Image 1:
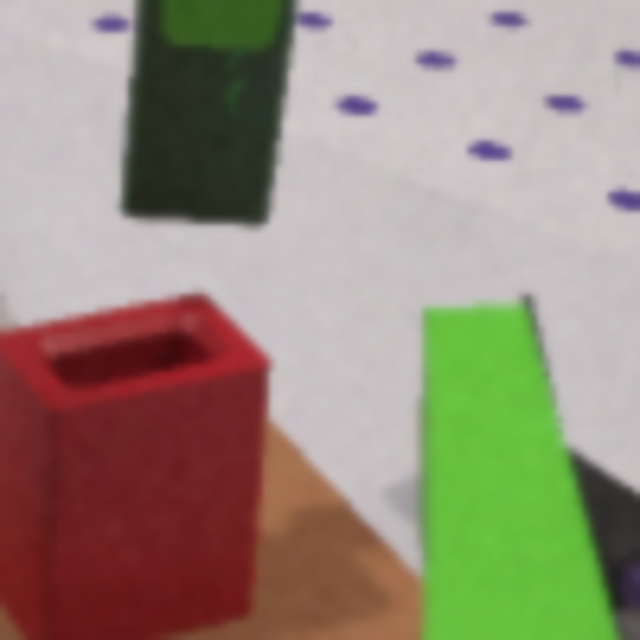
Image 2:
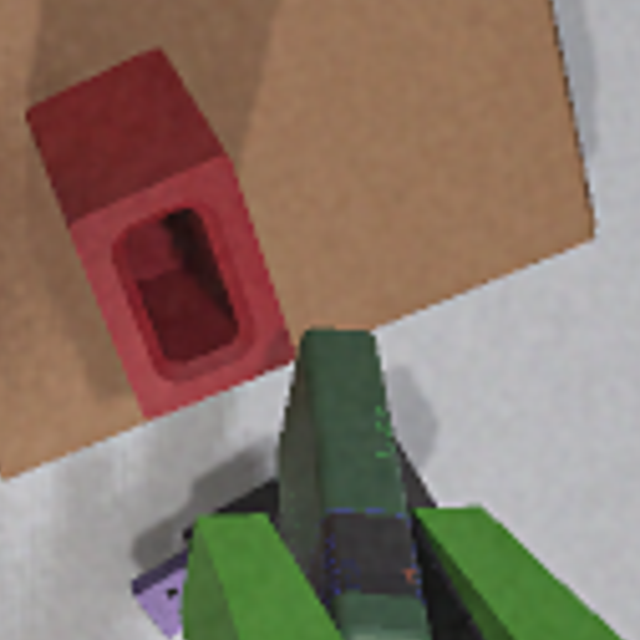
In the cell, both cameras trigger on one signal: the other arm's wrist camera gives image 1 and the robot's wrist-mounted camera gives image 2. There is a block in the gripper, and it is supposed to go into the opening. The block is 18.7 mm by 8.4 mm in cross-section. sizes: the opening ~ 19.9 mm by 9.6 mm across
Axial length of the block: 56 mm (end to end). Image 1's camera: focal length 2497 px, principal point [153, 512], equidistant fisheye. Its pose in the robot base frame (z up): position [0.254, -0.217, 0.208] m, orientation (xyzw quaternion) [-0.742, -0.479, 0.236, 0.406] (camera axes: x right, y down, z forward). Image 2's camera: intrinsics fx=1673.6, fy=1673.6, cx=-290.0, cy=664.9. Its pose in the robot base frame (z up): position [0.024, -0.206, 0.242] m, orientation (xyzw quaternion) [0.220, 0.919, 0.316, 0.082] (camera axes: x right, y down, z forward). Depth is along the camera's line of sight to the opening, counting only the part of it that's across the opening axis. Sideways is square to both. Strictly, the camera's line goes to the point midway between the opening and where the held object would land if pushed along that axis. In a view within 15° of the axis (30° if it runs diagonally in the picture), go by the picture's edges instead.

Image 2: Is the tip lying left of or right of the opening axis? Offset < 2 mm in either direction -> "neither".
right
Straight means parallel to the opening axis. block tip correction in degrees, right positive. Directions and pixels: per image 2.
-10.7
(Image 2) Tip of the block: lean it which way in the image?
Left
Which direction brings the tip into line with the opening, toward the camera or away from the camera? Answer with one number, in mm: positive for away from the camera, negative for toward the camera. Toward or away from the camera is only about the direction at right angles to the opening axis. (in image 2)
-14.2
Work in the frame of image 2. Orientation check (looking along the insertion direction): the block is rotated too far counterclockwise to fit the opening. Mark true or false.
False
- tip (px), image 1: [194, 204]
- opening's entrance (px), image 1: [130, 348]
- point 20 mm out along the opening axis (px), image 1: [136, 203]
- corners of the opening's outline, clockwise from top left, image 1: [40, 345], [186, 315], [220, 351], [72, 383]
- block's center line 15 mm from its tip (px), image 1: [204, 108]
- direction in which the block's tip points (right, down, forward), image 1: [-0.08, 0.70, 0.71]
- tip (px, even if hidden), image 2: [324, 398]
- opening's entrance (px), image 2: [185, 294]
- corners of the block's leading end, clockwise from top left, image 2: [305, 328], [373, 333], [342, 463], [278, 458]
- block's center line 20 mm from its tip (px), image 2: [336, 493]
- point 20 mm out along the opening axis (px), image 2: [223, 374]
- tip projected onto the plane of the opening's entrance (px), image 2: [296, 347]
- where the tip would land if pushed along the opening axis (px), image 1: [189, 292]
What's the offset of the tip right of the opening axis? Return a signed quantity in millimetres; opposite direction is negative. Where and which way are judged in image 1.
7.1
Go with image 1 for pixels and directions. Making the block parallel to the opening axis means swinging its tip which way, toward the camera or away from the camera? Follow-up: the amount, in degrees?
11.3 deg toward
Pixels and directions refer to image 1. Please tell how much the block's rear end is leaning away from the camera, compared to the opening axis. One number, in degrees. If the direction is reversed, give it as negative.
-11.3
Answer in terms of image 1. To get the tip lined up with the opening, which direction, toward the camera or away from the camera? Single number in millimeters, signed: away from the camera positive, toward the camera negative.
-14.9
